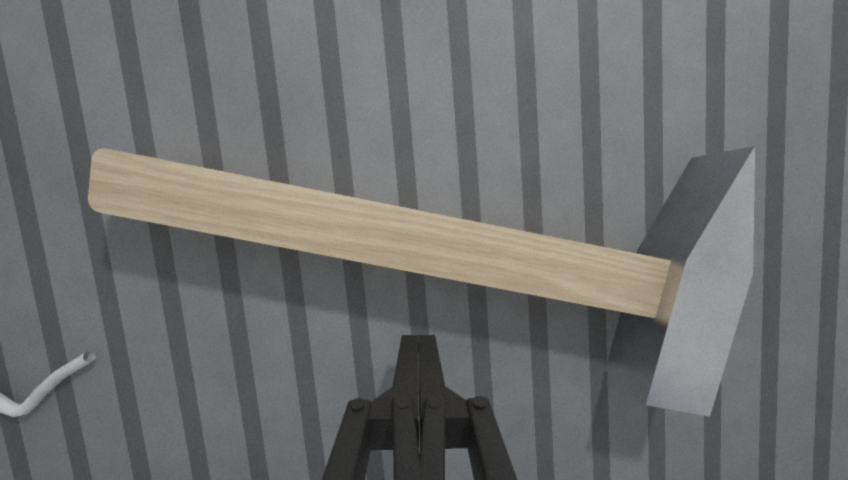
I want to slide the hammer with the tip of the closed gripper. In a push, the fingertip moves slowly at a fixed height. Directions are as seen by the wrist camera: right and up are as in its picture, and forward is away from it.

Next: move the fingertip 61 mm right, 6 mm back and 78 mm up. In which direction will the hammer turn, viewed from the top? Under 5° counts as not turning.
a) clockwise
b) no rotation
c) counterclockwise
a

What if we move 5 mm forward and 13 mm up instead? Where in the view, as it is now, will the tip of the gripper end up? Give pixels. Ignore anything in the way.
(418, 316)

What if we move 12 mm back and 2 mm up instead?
(418, 353)
